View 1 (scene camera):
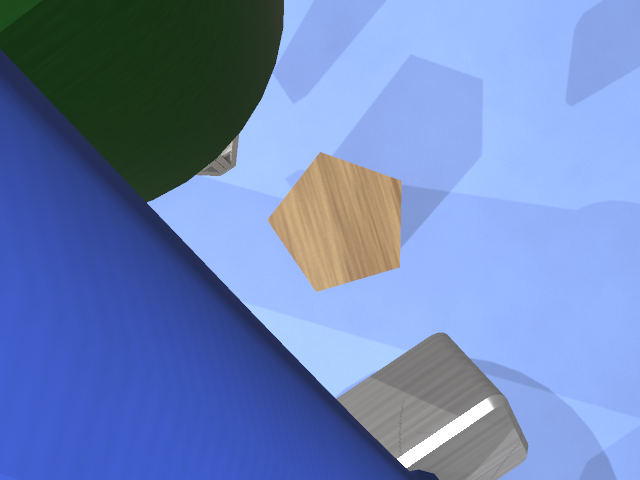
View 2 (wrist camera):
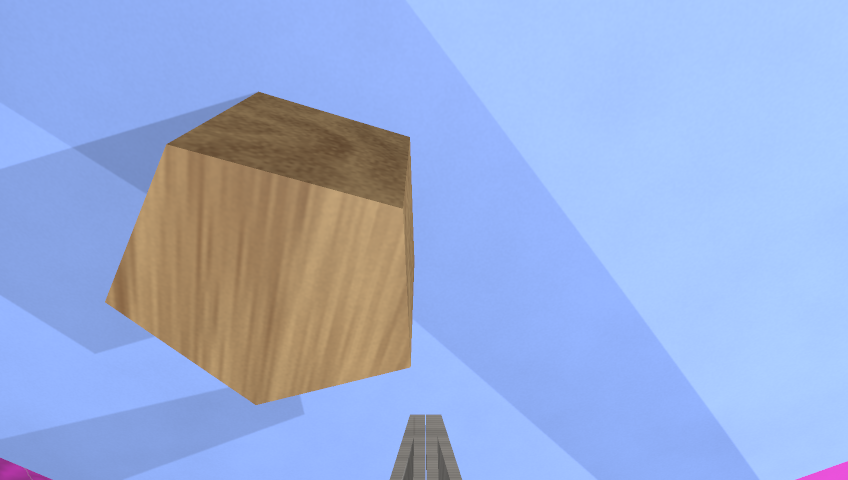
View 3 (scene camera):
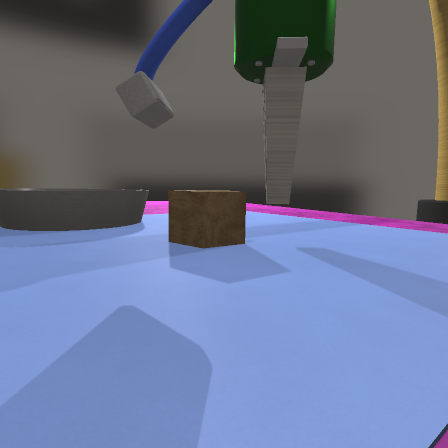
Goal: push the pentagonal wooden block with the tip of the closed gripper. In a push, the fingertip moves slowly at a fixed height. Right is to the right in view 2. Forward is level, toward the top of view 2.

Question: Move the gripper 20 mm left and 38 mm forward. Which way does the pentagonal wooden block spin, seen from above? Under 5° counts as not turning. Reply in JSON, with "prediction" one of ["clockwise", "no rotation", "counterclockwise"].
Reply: {"prediction": "no rotation"}

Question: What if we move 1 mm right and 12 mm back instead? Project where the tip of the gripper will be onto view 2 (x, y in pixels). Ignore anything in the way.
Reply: (430, 463)

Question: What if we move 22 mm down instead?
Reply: (425, 368)
